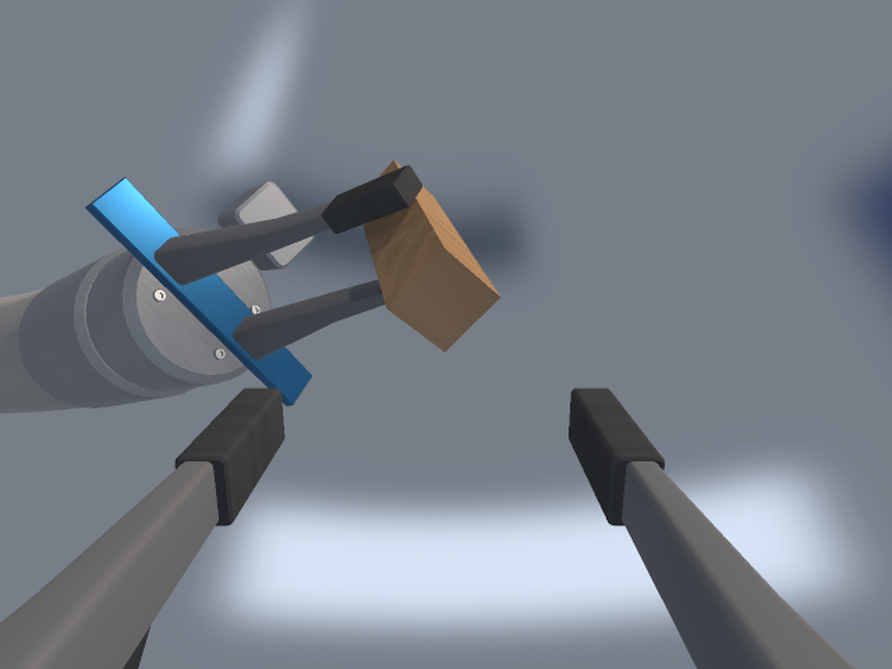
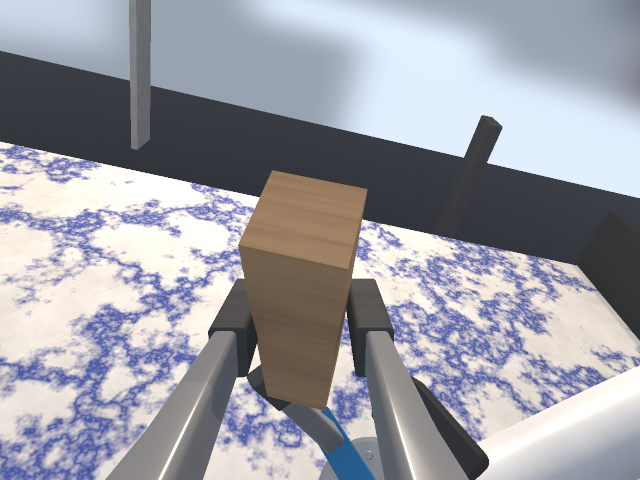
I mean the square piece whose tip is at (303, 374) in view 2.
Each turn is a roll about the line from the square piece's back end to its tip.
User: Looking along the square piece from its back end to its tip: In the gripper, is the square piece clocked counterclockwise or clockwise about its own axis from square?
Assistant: clockwise
